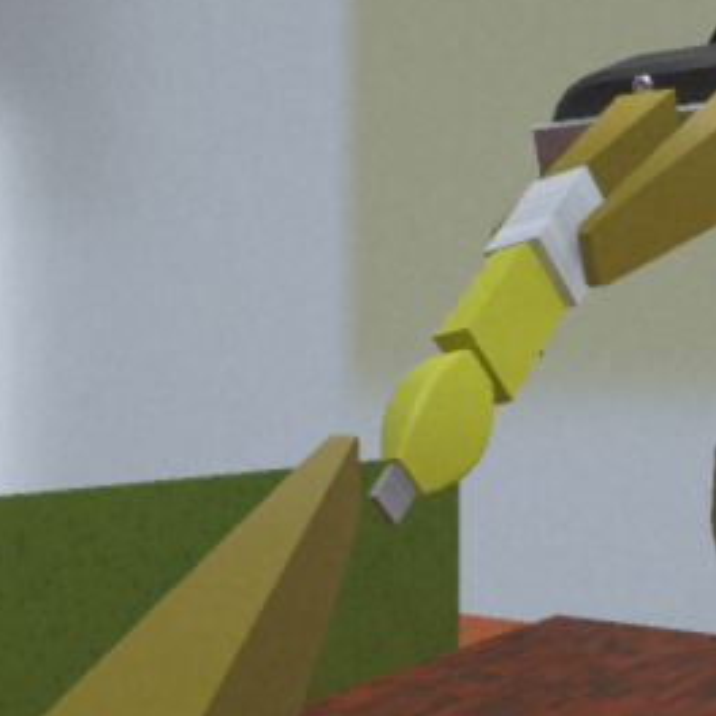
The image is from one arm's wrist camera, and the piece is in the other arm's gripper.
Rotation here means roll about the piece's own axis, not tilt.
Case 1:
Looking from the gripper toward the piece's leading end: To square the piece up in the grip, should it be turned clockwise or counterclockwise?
Counterclockwise
